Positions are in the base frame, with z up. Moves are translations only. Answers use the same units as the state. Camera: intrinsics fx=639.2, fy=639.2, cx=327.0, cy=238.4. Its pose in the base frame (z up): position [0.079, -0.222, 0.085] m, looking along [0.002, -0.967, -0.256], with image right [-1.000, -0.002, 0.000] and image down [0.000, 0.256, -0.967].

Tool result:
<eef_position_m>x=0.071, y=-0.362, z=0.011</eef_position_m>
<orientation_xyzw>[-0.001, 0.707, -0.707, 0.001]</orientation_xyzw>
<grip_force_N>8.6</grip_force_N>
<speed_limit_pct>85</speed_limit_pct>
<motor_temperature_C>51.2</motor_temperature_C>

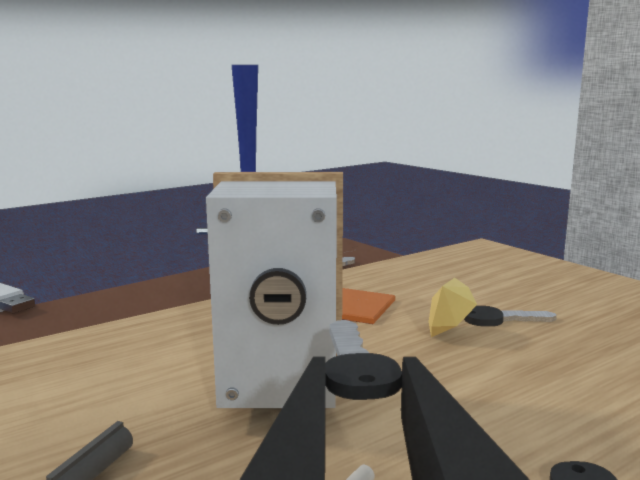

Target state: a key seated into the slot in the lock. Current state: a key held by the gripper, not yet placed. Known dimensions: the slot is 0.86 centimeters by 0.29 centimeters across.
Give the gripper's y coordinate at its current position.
-0.362 m

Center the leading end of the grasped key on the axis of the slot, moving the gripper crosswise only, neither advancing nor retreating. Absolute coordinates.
x=0.091, y=-0.362, z=0.015
